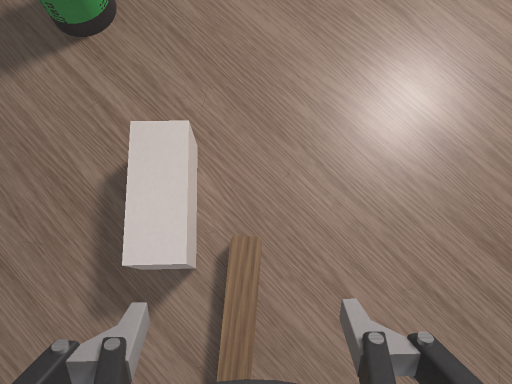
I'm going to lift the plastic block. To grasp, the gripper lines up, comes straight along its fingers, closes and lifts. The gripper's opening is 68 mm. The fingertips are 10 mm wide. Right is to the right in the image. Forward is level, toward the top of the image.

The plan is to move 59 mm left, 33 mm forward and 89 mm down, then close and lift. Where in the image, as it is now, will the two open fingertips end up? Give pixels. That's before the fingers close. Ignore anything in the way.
(87, 246) and (202, 244)

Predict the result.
It's held firmly, and lifts cleanly.

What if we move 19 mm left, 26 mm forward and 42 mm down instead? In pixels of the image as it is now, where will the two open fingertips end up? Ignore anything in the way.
(134, 250) and (277, 248)

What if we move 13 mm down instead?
(156, 311) and (333, 307)

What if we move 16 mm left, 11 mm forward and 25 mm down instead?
(126, 282) and (287, 279)

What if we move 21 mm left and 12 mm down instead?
(100, 311) and (278, 307)

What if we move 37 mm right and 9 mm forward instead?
(254, 286) and (440, 283)

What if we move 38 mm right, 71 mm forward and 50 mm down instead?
(253, 167) and (381, 166)
